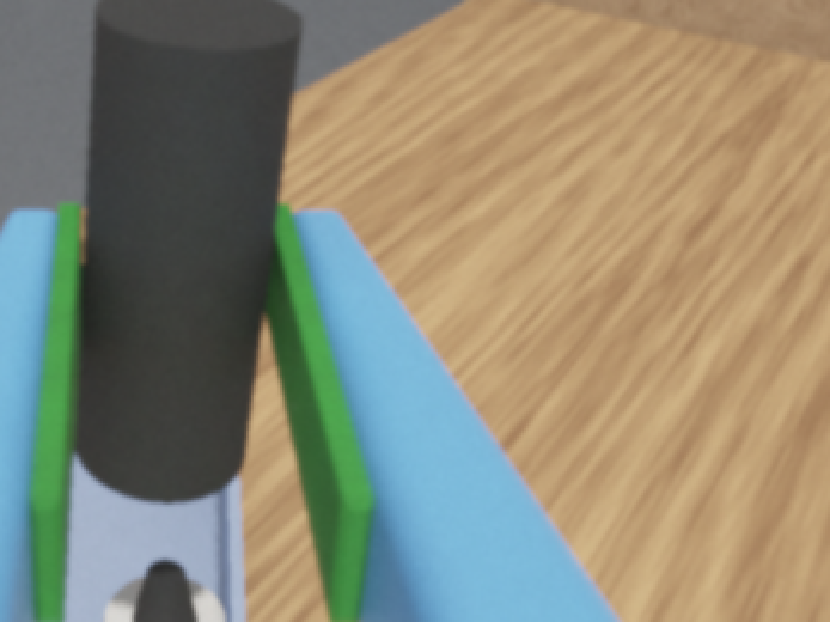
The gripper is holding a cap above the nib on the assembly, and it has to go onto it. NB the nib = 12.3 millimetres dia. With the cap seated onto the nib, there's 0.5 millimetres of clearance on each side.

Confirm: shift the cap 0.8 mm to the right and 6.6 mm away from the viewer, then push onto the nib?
Not yet. That move goes the wrong way. Swing the cap's back end 3° to the left, pivoting on its lower end. Shift the cap 0.8 mm to the right and 6.6 mm toward the viewer. Then guide it straight on.
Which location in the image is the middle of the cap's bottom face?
[159, 444]
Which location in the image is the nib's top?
[165, 574]
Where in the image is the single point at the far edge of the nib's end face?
[166, 558]
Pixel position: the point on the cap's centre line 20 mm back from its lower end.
[176, 256]
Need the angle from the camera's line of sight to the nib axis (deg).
44
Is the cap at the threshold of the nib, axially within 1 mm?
no
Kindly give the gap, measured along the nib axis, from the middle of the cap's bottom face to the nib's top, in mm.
9.2
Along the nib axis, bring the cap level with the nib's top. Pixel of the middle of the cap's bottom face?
[157, 521]
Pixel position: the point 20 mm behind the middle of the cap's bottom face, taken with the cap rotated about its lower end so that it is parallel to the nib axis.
[162, 257]
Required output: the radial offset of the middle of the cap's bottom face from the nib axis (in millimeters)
6.6
